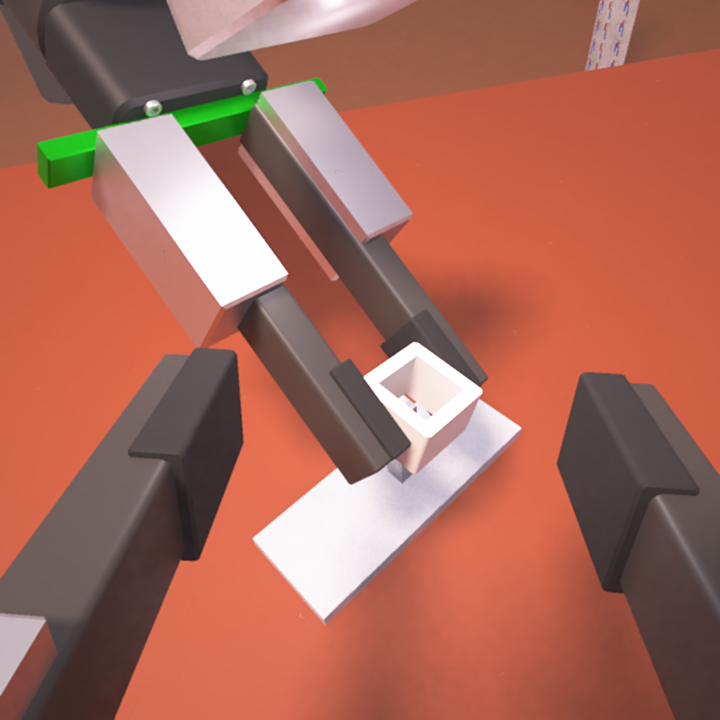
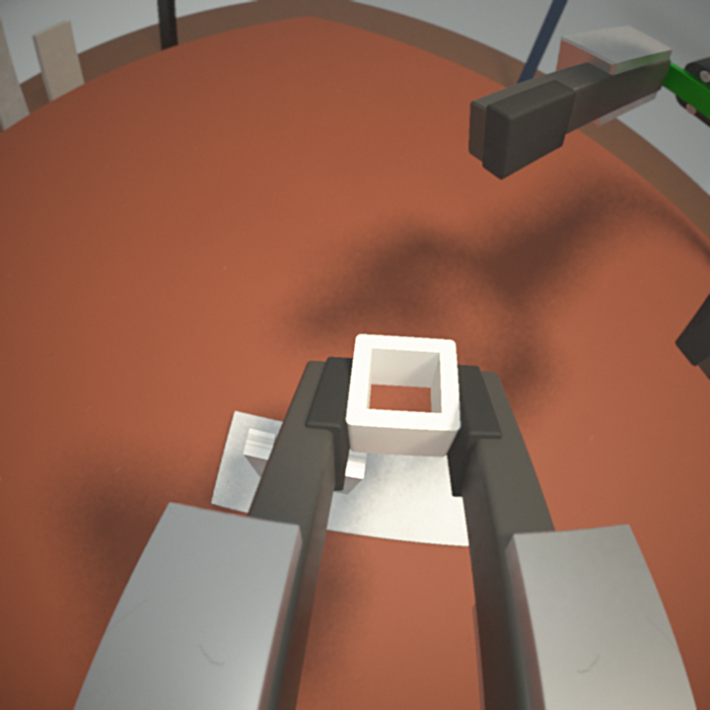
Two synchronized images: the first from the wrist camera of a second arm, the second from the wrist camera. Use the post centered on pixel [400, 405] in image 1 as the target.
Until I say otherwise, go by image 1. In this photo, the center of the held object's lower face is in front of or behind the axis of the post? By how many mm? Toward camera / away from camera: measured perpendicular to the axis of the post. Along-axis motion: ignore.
in front, 17.1 mm
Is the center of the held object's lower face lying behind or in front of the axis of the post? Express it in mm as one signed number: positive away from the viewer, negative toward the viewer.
-17.1
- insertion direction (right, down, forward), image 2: [-0.17, 0.45, 0.88]
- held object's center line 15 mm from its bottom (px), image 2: [404, 384]
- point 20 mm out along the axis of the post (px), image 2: [360, 447]
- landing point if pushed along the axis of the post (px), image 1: [409, 447]
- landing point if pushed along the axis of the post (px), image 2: [390, 425]
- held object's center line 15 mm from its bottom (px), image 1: [419, 392]
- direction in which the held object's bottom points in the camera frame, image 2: [-0.01, 0.57, 0.82]
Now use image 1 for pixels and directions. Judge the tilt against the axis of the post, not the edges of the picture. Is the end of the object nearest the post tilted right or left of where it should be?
left
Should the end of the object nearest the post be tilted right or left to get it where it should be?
right
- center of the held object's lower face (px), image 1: [409, 424]
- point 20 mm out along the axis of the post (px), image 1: [399, 366]
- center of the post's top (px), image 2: [351, 463]
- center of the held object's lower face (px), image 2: [400, 412]
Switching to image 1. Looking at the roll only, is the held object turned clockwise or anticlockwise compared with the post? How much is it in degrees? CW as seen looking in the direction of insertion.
anticlockwise, 3°
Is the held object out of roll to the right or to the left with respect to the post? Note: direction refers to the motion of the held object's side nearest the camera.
right
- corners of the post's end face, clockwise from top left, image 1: [383, 406], [399, 392], [417, 405], [400, 419]
